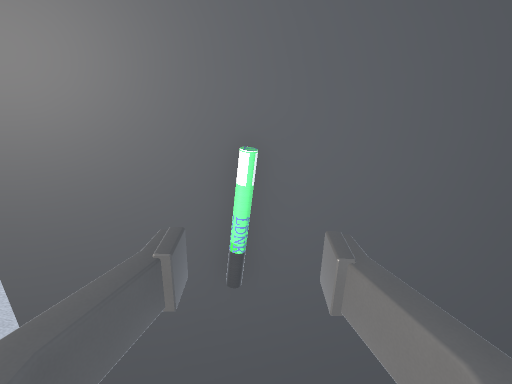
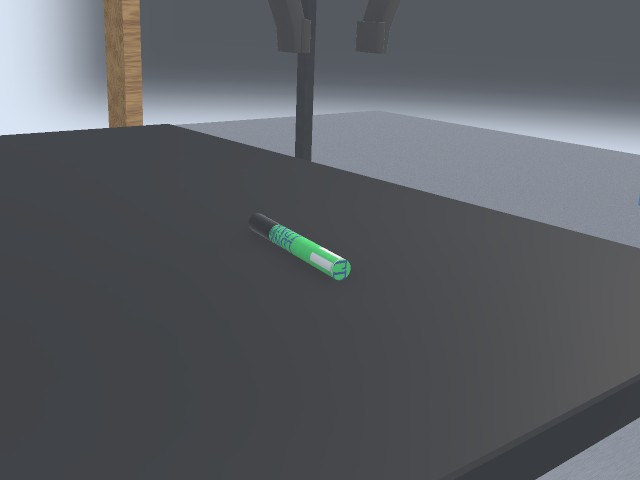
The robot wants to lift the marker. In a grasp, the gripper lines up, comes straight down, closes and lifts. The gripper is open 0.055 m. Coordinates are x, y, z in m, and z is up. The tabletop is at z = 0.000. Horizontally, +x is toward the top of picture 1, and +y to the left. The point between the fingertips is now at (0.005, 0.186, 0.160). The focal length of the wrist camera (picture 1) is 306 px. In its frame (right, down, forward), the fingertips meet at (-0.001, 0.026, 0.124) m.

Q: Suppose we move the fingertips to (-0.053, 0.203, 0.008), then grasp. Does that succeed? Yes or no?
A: Yes
